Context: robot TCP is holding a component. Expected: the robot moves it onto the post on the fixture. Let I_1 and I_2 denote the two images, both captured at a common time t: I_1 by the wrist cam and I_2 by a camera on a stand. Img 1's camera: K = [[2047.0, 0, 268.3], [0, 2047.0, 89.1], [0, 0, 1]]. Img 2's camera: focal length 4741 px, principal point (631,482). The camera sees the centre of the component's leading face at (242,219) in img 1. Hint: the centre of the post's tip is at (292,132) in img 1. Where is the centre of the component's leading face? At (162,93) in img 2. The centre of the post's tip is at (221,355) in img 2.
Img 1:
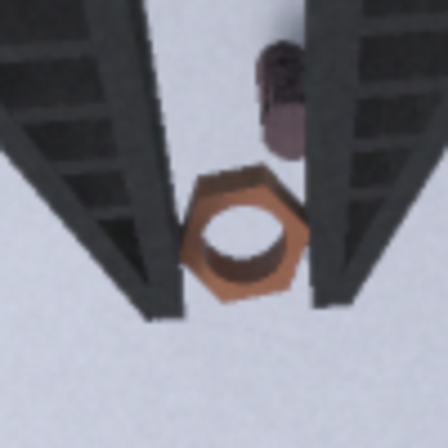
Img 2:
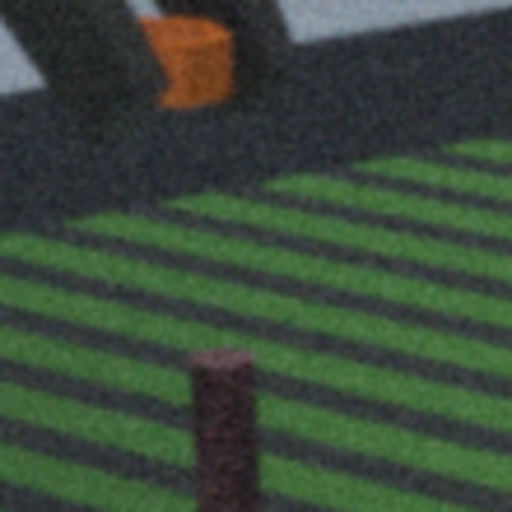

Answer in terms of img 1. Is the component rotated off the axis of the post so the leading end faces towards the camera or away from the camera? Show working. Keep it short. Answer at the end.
If it were straight, the component would be seen about 19° from end-on
It's seen about 24° from end-on
Its tail end leans 24 - 19 = 5° away from the camera, so its leading end points towards the camera
=> towards
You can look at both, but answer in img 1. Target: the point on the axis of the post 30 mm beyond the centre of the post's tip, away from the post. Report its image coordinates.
(309,242)
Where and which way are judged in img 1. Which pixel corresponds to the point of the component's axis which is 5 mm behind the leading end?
(244,244)
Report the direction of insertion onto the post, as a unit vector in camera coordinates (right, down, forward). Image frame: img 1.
[-0.03, -0.27, 0.96]
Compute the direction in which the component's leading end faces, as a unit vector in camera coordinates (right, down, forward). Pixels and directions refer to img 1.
[-0.04, -0.35, 0.93]
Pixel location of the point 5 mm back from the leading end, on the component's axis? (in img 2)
(162,32)
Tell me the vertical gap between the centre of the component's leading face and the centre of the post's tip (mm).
22.9
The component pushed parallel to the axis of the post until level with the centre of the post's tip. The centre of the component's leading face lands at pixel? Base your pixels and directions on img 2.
(175,367)
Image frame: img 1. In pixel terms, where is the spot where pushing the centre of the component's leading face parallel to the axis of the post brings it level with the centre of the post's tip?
(237,138)
